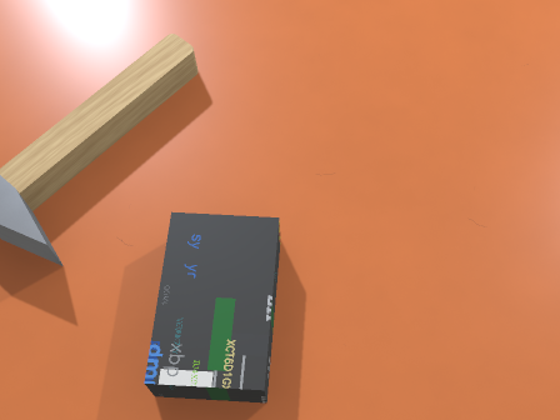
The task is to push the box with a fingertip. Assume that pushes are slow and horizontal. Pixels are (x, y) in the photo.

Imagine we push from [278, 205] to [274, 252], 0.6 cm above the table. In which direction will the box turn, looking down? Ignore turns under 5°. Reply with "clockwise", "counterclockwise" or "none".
clockwise
